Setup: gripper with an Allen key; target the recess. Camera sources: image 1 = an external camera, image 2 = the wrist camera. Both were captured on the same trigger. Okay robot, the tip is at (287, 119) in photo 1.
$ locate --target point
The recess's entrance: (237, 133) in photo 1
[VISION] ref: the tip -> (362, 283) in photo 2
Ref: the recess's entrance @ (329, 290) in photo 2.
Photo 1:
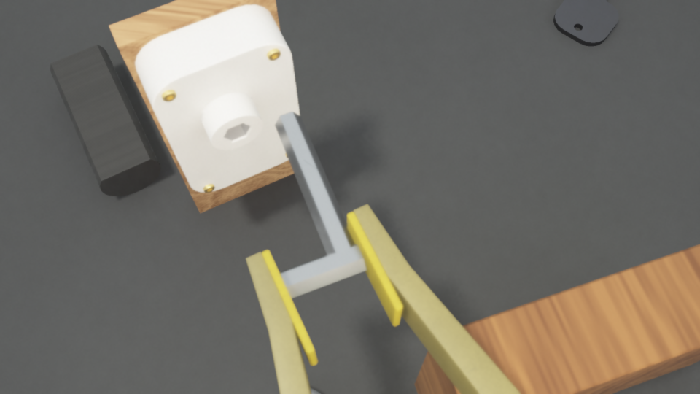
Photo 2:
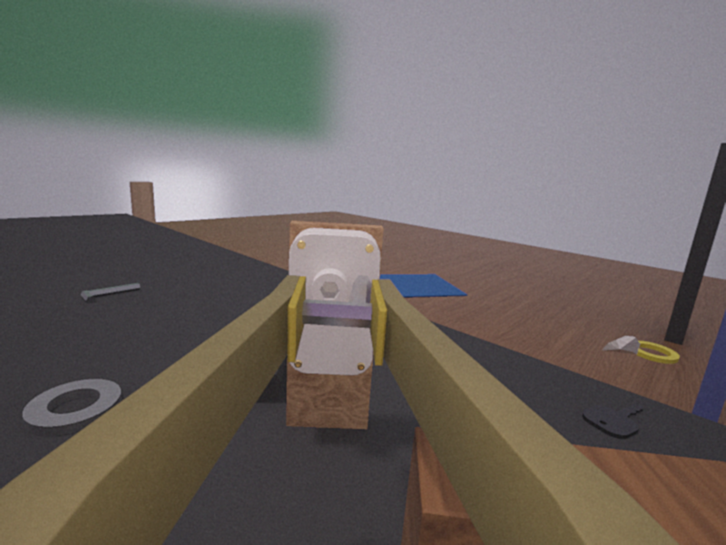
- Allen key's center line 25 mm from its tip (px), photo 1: (316, 189)
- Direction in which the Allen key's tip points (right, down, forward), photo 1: [-0.36, -0.81, 0.46]
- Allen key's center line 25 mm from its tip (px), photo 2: (360, 296)
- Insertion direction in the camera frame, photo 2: [-0.02, -0.26, 0.97]
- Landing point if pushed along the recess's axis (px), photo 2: (361, 279)
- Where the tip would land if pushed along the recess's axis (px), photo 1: (279, 104)

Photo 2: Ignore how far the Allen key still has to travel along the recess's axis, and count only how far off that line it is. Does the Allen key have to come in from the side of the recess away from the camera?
No

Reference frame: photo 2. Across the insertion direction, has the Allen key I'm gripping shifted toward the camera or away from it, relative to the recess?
It has shifted toward the camera.

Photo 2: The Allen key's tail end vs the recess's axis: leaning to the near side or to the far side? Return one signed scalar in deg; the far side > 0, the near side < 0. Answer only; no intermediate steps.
-5

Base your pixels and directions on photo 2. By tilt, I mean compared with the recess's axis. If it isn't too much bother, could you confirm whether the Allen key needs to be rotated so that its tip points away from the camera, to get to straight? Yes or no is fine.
No

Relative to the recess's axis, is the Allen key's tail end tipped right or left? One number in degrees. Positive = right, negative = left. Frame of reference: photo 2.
-4

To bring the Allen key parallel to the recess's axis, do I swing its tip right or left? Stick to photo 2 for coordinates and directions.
Left

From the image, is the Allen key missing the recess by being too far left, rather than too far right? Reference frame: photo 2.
No

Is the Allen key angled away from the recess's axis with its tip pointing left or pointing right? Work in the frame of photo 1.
Right

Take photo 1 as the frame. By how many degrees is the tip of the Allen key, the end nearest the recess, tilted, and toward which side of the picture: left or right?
4° to the right

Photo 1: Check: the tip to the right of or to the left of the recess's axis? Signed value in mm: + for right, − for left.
+14.7

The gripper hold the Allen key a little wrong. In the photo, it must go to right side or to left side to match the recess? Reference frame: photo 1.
Left side
